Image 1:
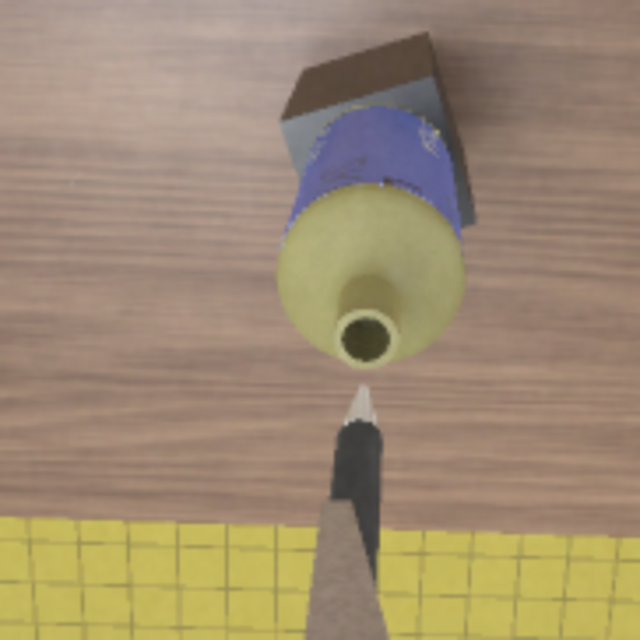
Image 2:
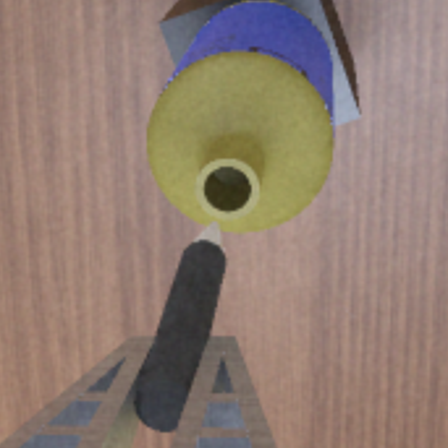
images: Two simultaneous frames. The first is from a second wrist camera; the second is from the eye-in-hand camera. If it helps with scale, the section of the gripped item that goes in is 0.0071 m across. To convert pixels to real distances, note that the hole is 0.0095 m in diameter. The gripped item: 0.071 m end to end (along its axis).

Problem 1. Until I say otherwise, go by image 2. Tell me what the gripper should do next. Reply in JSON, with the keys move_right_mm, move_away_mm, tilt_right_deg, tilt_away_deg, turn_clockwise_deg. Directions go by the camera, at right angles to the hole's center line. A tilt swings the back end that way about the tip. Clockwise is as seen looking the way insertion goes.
{"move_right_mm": 0.6, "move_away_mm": 0.1, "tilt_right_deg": 0, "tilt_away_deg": 0, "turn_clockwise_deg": 0}
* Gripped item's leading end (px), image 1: (363, 388)
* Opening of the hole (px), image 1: (365, 339)
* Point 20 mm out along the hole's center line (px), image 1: (362, 386)
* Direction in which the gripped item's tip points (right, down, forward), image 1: [-0.01, -0.32, 0.95]
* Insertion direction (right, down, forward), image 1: [-0.01, -0.33, 0.95]
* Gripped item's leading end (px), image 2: (214, 224)
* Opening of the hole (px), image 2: (227, 189)
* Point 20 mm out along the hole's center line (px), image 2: (218, 222)
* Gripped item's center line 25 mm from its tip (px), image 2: (199, 275)
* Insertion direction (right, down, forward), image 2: [0.01, -0.41, 0.91]
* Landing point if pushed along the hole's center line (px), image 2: (224, 187)
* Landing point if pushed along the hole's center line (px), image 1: (367, 337)

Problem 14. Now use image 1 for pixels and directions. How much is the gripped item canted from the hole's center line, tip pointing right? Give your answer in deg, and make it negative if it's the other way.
0
